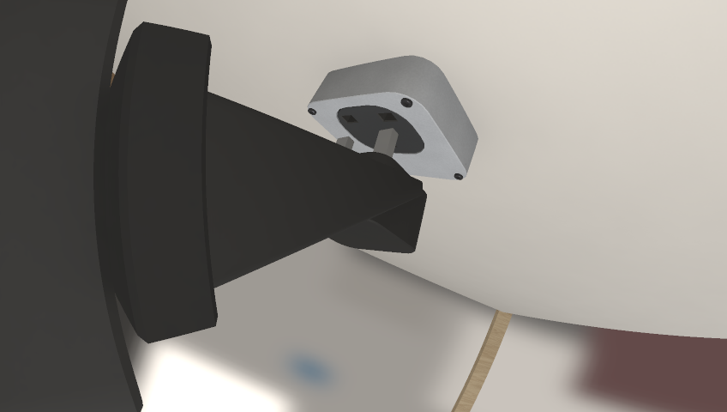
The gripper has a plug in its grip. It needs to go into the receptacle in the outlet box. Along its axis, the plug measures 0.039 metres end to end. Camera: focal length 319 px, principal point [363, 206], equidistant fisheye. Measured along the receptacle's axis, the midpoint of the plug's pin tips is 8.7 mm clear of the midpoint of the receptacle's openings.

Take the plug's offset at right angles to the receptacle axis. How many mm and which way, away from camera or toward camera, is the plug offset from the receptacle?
3.4 mm toward the camera.
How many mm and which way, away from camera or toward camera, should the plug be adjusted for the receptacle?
3.4 mm away from the camera.
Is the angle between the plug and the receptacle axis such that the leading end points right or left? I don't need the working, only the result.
left
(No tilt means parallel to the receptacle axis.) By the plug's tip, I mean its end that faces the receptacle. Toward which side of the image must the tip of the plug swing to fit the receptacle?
Right
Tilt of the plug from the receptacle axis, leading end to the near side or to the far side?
far side
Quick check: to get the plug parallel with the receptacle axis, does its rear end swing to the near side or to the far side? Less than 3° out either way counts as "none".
far side
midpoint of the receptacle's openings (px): [379, 131]
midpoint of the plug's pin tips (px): [379, 148]
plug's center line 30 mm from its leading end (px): [360, 213]
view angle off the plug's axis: 60°
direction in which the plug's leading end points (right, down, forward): [0.26, -0.91, 0.33]
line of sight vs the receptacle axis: 63°
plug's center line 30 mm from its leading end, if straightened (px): [349, 211]
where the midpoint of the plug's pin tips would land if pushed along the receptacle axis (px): [387, 131]
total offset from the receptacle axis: 4.7 mm
